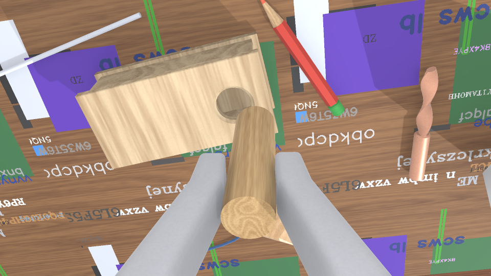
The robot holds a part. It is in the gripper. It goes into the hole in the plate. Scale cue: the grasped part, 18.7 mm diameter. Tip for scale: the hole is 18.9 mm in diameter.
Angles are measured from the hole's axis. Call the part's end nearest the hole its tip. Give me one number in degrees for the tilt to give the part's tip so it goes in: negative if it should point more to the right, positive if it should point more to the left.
+3°

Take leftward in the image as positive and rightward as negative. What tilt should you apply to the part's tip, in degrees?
3°

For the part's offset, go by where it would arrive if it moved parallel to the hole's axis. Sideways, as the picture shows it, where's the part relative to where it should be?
Too far right

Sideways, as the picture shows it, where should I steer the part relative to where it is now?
Further left

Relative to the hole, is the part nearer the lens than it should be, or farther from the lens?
Nearer
